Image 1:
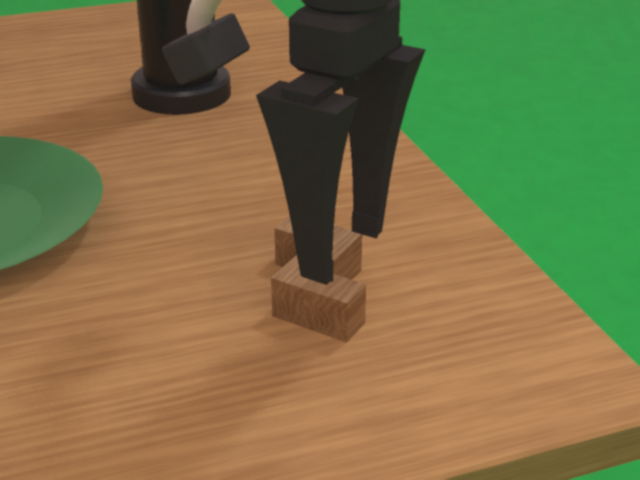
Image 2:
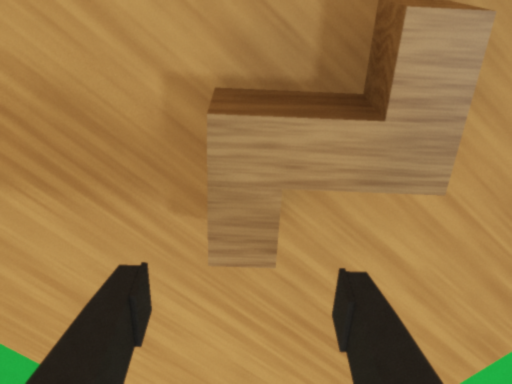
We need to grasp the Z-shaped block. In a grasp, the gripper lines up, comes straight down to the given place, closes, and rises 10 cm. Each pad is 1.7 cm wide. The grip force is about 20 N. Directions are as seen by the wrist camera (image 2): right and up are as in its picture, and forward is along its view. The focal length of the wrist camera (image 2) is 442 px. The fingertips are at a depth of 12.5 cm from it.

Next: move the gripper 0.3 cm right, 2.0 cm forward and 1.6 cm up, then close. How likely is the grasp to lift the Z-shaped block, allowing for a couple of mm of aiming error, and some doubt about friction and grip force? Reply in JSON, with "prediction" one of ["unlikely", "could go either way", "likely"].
{"prediction": "could go either way"}

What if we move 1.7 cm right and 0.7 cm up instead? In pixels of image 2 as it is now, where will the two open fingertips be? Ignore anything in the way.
[211, 259] and [395, 265]

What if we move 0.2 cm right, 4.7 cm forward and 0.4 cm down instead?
[184, 271] and [318, 275]
